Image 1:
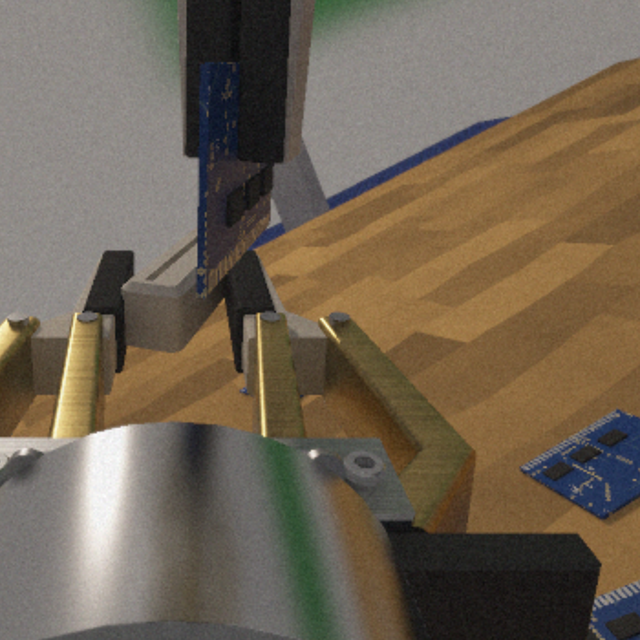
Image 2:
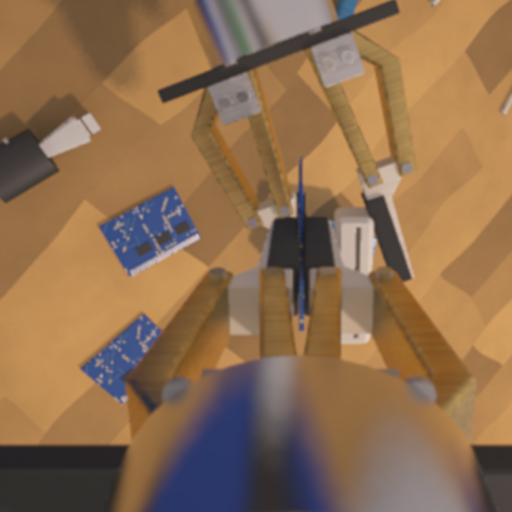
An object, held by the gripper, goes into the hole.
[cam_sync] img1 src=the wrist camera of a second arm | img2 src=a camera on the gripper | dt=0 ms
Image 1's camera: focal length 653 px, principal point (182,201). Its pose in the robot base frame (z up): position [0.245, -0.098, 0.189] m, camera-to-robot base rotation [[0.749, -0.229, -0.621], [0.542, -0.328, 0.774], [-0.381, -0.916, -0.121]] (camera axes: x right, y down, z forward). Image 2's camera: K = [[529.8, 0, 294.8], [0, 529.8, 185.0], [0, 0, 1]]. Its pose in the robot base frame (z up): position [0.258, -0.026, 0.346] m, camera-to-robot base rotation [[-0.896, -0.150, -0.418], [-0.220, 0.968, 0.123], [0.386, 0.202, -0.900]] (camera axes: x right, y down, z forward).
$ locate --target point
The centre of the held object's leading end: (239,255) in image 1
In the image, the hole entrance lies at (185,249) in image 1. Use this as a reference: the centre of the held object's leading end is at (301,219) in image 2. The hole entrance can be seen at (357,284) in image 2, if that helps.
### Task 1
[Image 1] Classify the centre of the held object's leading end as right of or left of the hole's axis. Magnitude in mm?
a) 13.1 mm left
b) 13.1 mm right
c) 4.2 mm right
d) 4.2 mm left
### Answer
b
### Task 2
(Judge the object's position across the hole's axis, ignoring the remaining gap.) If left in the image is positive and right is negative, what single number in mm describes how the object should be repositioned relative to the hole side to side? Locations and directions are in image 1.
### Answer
+13.1 mm
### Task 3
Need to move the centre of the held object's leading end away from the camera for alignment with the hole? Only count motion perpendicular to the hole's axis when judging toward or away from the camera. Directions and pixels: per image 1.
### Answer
Yes
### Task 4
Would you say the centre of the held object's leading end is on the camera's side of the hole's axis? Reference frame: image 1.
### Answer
Yes
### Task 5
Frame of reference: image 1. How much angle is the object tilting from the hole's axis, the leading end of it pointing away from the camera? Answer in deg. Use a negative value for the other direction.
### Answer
0
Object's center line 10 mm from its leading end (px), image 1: (241,209)
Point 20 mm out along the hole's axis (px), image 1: (186,179)
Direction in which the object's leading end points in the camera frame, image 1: [-0.01, 0.97, 0.23]
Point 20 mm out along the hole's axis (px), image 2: (362,306)
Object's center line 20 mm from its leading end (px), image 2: (301,237)
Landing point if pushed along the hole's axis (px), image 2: (301,210)
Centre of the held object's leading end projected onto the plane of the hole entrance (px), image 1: (238,306)
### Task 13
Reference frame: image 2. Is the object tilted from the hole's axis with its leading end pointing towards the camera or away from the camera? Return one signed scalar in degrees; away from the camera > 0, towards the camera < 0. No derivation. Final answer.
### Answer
0
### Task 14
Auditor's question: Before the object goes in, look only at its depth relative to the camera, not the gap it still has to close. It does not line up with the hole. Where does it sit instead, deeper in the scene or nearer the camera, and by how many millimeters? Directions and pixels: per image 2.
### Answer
Nearer the camera, 37.5 mm
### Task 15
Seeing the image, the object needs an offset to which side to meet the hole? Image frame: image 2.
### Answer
The right
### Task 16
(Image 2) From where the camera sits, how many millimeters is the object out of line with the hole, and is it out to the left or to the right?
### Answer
19.8 mm, to the left
